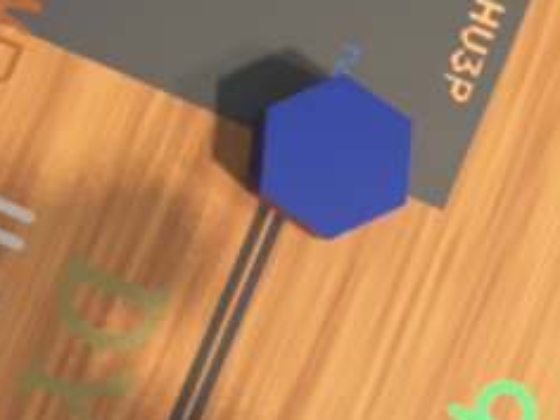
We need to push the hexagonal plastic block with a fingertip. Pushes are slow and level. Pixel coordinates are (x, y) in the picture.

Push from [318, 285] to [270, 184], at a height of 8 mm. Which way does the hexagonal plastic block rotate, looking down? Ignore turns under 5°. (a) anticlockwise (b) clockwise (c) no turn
b
